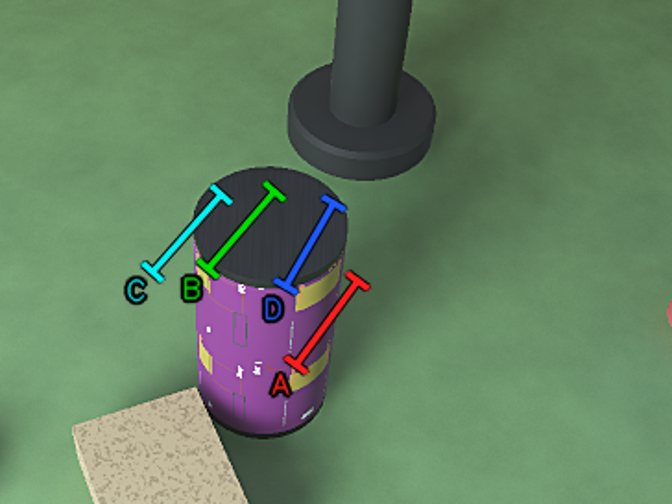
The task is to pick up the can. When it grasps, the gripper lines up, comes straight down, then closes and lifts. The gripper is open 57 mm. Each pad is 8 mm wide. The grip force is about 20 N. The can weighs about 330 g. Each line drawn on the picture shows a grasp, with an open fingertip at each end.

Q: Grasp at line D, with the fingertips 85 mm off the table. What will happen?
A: A finger hits the can on the way in.
